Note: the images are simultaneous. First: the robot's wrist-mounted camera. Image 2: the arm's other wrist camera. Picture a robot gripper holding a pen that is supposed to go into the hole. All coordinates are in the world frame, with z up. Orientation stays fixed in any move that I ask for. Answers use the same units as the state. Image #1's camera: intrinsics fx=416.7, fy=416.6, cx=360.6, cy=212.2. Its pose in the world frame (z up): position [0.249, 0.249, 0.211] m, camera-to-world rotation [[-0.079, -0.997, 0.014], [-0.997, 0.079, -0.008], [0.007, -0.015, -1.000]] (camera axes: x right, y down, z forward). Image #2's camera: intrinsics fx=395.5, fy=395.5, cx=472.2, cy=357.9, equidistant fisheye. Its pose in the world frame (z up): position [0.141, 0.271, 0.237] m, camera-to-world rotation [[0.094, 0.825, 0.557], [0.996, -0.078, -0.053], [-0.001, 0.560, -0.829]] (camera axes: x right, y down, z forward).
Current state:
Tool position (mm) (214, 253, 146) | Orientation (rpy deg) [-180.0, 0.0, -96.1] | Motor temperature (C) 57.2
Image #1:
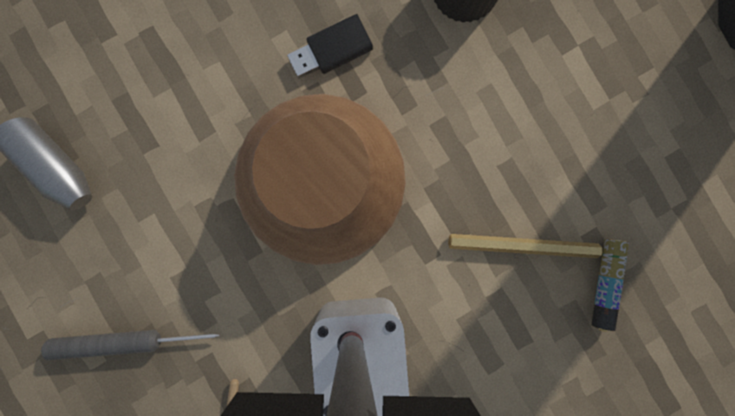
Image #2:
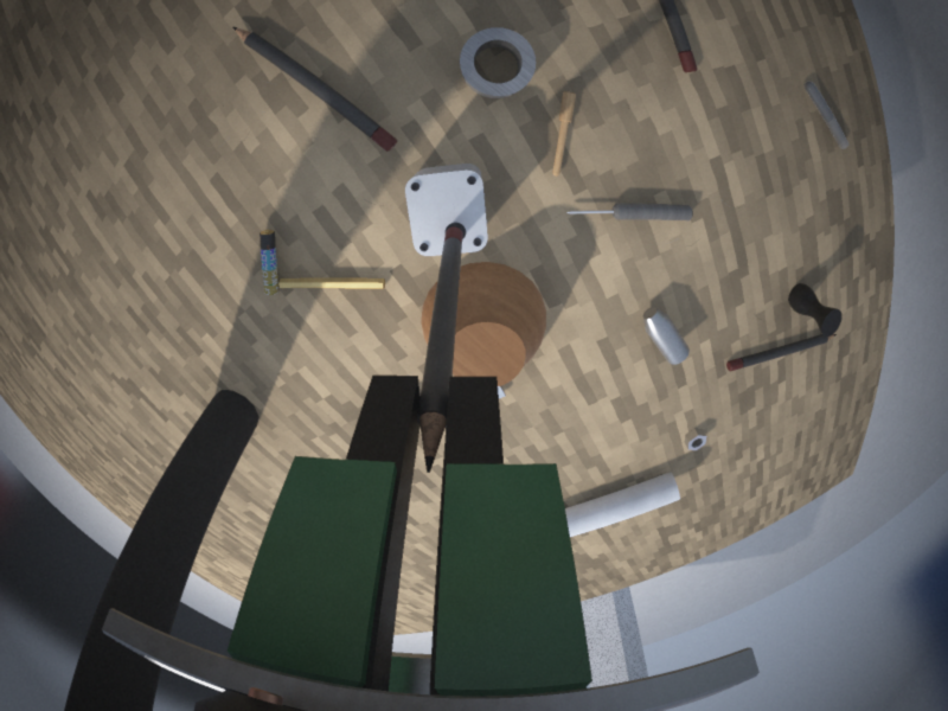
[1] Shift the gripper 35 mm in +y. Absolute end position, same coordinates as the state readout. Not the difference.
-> (214, 288, 146)
